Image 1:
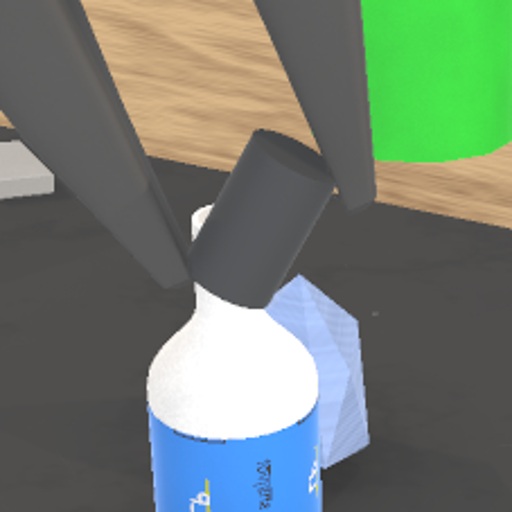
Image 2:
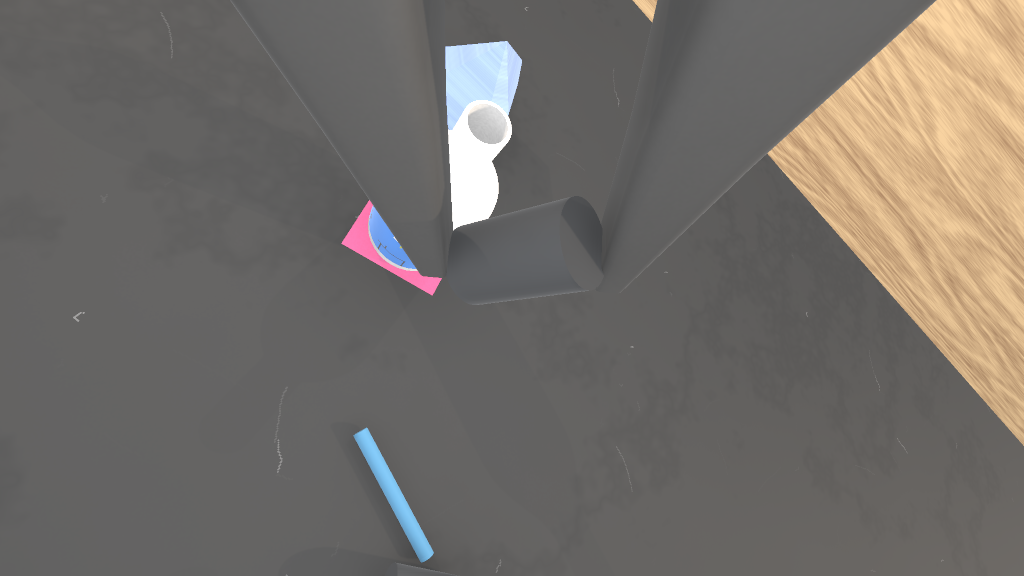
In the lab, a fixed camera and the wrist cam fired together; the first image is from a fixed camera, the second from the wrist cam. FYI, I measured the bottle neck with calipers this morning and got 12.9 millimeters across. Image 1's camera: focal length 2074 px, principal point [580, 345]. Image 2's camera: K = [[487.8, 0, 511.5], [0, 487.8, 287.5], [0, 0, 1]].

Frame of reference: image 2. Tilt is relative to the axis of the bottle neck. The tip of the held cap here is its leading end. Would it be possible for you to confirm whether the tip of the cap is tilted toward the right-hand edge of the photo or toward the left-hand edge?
It is tilted toward the left-hand edge.

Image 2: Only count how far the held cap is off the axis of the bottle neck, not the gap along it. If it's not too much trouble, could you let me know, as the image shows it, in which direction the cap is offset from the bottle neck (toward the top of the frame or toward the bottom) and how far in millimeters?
Toward the bottom of the frame, 37.6 mm

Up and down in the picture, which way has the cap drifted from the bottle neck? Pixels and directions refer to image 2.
Down

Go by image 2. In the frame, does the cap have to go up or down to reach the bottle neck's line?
It has to go up in the frame.

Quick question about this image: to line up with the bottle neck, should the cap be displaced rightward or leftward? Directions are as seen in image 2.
It should be displaced rightward.

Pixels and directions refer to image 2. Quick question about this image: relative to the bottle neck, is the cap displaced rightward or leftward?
It's displaced leftward.
